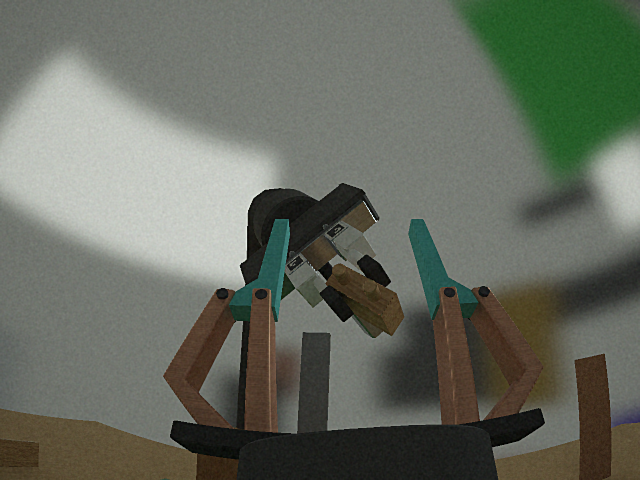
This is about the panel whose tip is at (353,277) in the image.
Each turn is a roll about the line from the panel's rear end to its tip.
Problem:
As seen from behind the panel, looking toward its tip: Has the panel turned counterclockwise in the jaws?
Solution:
No
